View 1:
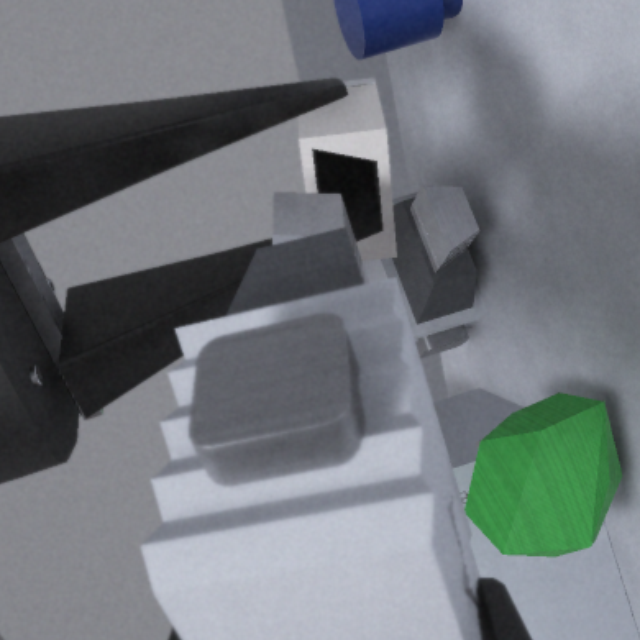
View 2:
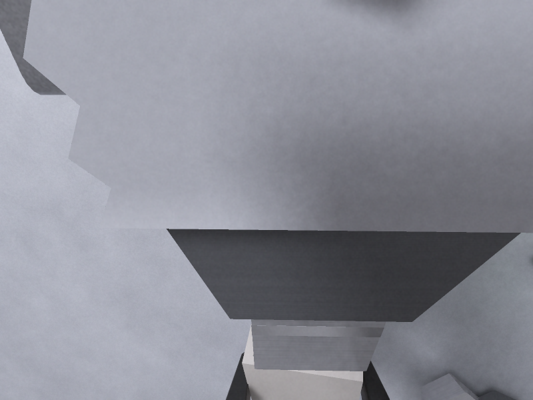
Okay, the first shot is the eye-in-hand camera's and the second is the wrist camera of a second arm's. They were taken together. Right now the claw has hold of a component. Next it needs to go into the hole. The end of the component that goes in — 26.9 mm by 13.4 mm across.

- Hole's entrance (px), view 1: (349, 199)
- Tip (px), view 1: (321, 232)
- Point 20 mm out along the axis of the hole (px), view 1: (354, 244)
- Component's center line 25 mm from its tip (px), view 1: (325, 303)
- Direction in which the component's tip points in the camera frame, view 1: [0.05, -0.54, 0.84]
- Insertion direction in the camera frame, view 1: [0.06, -0.47, 0.88]
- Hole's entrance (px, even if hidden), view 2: (304, 339)
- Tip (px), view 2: (308, 345)
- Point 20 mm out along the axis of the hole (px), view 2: (303, 299)
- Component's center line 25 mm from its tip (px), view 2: (316, 288)
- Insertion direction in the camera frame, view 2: [0.08, 0.75, 0.66]
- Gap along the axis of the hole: 10.2 mm
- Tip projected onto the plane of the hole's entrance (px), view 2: (308, 363)
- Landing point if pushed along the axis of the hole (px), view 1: (320, 210)
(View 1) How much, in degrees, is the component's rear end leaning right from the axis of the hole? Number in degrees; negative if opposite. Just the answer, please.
0
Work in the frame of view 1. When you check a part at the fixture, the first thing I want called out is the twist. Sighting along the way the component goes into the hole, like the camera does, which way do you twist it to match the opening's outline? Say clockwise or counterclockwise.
clockwise
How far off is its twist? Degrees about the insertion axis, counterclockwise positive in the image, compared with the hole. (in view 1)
+9
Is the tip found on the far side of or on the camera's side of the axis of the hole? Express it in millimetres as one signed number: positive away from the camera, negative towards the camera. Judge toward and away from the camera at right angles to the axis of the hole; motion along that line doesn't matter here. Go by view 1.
2.0
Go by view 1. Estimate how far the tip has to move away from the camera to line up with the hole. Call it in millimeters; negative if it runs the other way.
-2.0
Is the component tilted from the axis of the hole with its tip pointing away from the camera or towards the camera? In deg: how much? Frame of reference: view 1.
4° towards
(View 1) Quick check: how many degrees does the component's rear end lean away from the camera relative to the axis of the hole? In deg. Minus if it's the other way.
4
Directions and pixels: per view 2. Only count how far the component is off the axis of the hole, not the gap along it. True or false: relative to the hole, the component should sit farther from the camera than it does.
True
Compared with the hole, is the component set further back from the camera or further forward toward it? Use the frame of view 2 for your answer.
Further forward
